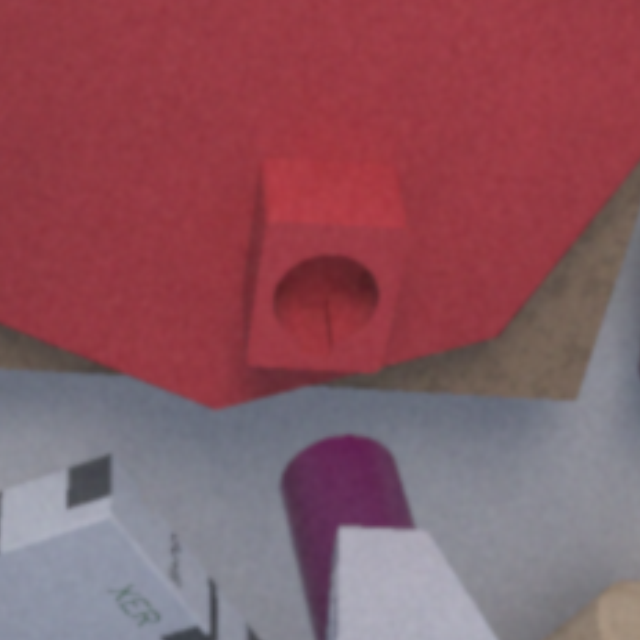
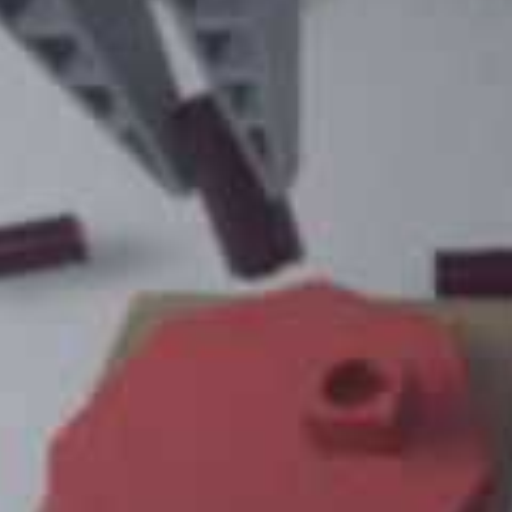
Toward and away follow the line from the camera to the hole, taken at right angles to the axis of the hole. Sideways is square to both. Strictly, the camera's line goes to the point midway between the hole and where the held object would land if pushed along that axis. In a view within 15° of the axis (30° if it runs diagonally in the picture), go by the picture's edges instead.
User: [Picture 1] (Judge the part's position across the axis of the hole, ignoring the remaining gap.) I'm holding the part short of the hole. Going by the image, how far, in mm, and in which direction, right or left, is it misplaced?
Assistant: 1.1 mm, left

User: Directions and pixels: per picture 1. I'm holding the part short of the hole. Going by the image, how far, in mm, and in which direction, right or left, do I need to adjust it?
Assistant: 1.1 mm, right

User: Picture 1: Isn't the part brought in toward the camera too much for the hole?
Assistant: Yes

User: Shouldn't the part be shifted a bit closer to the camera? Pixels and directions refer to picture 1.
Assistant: No

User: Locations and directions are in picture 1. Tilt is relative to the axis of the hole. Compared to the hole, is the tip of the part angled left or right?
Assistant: Left.
